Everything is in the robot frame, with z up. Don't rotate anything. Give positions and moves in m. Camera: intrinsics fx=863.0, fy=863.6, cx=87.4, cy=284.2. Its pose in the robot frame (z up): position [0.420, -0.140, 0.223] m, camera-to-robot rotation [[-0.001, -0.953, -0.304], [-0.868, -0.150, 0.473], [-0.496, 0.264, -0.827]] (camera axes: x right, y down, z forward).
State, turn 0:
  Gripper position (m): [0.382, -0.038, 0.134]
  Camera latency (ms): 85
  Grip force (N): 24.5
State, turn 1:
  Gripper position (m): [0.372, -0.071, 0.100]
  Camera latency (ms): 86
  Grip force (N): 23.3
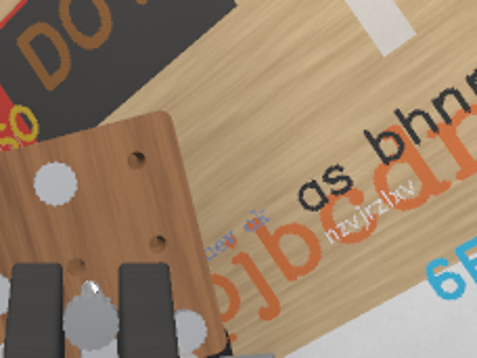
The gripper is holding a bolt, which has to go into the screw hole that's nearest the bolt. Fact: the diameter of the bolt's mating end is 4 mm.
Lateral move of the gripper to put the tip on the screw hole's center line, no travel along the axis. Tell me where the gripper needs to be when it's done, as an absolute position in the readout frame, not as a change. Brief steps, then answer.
Now at [0.372, -0.071, 0.100]
Move by [0.001, 0.000, 0.000]
x: 0.372 + 0.001 = 0.373
y: -0.071 + 0.000 = -0.071
z: 0.100 + 0.000 = 0.100
So: [0.373, -0.071, 0.100]
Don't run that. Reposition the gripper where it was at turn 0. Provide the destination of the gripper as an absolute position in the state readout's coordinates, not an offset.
[0.382, -0.038, 0.134]
